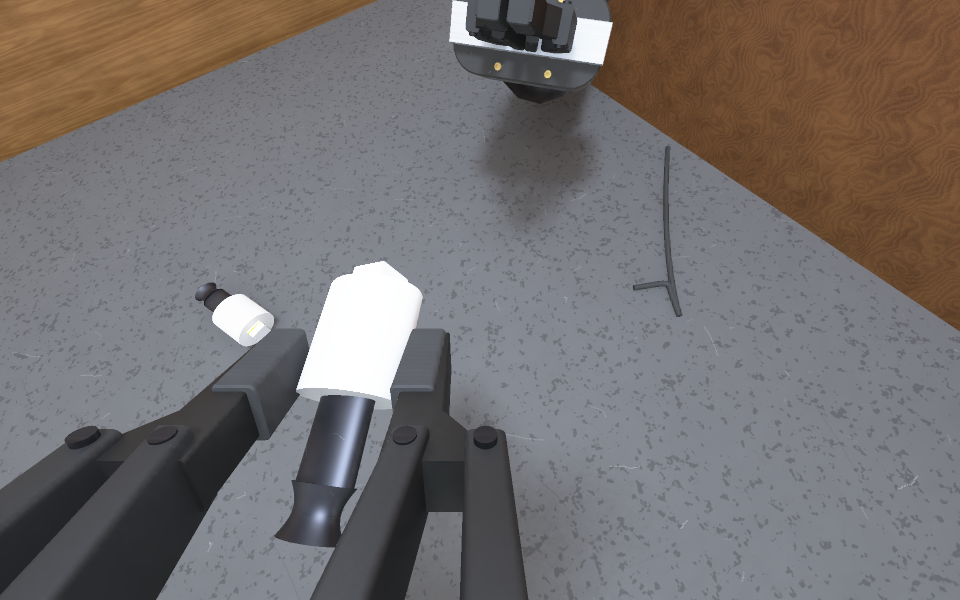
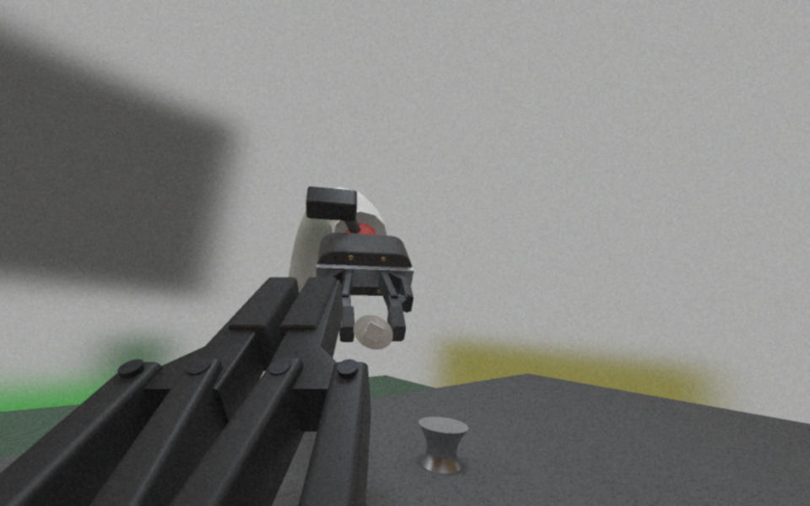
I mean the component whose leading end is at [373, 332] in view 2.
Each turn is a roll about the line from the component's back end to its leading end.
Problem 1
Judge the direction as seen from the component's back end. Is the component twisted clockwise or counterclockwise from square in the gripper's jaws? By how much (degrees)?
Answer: Counterclockwise, 27°
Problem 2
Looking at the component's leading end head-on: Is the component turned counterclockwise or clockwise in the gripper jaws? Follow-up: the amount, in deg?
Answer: Clockwise, 27°
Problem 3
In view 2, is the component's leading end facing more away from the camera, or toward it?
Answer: Toward
